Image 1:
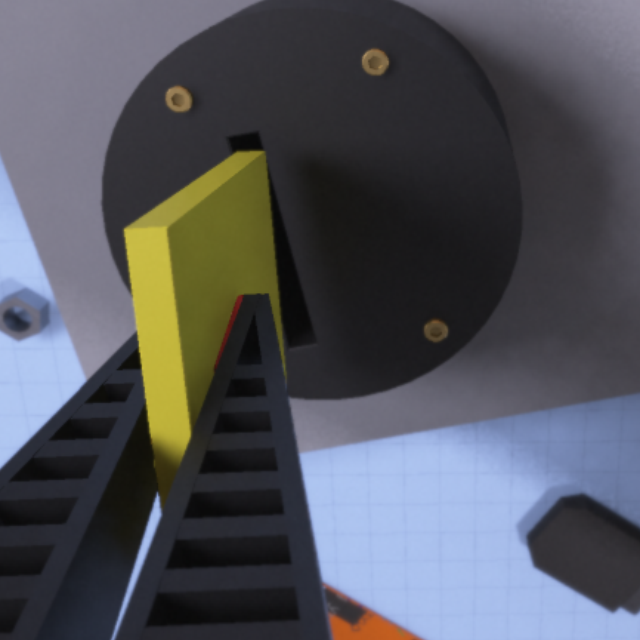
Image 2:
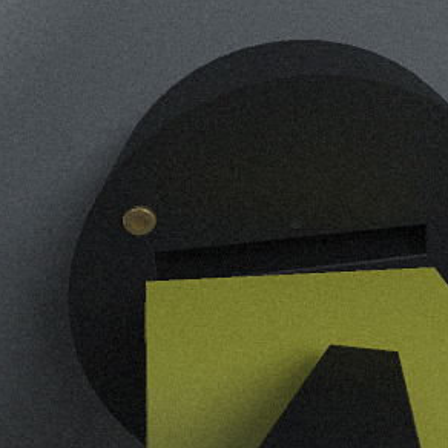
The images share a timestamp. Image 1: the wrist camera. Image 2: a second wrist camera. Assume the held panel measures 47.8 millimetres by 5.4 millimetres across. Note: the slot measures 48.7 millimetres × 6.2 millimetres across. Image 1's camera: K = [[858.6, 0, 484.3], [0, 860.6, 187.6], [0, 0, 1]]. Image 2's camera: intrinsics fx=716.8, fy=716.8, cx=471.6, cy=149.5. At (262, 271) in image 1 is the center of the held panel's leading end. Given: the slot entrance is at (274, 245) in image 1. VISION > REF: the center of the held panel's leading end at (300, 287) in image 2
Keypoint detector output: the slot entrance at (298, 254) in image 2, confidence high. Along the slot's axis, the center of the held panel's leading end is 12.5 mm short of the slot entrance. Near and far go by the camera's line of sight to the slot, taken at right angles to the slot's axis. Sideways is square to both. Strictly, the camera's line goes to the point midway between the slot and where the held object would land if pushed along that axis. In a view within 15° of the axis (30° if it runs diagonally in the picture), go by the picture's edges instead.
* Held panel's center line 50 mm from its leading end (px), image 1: (189, 378)
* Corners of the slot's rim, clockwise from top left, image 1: (227, 138), (258, 132), (317, 344), (289, 349)
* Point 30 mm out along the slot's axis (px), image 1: (241, 311)
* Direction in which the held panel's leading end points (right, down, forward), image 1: [-0.05, -0.20, 0.98]
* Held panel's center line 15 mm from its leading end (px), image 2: (319, 335)
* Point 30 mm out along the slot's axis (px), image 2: (310, 343)
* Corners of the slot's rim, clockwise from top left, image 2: (153, 254), (426, 225), (426, 254), (158, 286)
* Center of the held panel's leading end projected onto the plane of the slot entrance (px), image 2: (296, 255)
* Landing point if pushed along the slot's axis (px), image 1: (275, 247)

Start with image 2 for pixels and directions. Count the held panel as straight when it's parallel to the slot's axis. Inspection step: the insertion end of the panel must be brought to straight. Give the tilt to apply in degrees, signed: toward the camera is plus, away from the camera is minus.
-2°

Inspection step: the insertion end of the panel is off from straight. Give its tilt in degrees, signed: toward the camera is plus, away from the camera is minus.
2°

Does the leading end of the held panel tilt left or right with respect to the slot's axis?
Left

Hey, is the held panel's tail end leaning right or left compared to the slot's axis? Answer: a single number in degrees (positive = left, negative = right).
-7

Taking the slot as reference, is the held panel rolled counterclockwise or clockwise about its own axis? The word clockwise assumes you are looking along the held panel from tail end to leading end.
Clockwise

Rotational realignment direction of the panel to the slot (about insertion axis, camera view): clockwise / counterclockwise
counterclockwise
